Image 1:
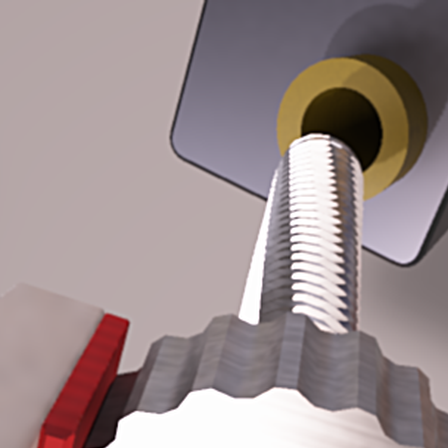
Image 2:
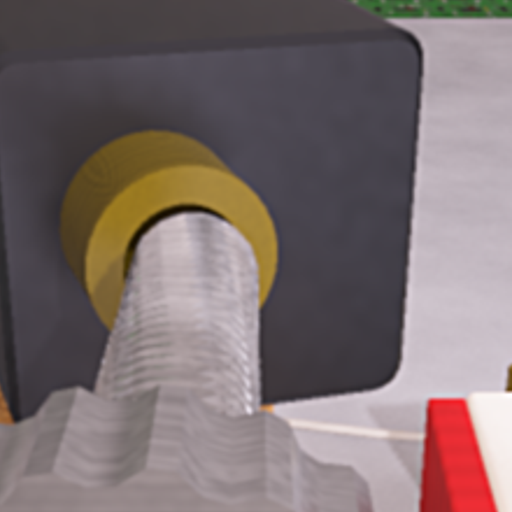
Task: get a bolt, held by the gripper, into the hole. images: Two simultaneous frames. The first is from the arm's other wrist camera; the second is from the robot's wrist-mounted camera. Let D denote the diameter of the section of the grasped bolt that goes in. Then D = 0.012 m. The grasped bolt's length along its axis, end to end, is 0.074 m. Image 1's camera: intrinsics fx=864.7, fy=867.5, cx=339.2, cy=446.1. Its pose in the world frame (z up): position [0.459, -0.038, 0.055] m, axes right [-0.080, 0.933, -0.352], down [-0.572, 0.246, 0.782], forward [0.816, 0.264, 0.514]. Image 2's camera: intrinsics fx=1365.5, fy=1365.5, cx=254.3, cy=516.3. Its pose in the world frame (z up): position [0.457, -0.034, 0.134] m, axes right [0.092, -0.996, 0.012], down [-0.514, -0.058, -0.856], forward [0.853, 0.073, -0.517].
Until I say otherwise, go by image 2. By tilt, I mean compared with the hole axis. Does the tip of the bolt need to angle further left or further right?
Further left
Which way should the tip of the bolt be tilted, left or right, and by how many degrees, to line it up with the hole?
Left, 18 degrees
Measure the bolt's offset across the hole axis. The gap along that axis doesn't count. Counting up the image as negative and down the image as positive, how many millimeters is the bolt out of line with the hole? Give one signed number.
-3.8 mm
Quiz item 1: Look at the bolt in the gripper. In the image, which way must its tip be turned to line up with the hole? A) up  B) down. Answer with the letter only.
A
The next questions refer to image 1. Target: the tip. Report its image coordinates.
(320, 177)
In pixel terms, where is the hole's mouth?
(341, 133)
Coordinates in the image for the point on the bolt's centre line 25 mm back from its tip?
(309, 256)
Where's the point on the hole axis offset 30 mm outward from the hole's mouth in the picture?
(264, 164)
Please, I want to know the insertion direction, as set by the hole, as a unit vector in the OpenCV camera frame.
[0.30, -0.43, 0.85]
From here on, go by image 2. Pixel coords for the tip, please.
(194, 273)
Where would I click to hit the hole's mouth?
(183, 264)
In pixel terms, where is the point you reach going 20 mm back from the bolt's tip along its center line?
(184, 346)
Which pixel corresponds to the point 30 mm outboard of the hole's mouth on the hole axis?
(279, 386)
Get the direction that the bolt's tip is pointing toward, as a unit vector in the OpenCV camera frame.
[0.00, -0.45, 0.89]
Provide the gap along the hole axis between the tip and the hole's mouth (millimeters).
12.0
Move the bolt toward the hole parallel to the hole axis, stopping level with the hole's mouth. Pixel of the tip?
(161, 231)
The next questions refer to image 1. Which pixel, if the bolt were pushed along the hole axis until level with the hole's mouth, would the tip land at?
(345, 164)
